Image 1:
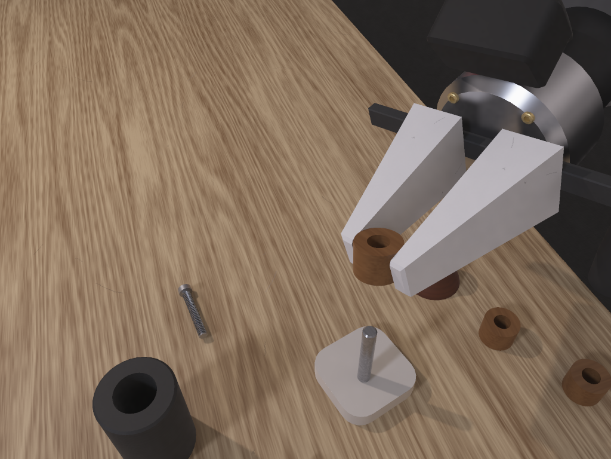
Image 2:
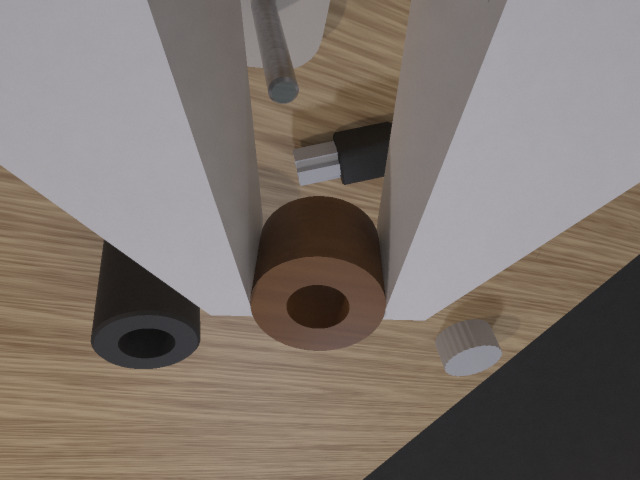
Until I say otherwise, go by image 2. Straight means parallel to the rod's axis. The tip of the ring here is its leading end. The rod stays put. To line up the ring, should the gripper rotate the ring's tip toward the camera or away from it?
Rotate the tip 10° toward the camera.

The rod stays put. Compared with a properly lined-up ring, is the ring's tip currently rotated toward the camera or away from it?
The tip is rotated 10° away from the camera.

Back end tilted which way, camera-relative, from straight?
Toward the camera.

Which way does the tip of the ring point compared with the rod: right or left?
Right

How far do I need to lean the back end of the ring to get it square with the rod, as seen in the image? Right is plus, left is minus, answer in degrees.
9°

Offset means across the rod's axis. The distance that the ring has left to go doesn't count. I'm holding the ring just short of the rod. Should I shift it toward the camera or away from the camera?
I should shift it toward the camera.
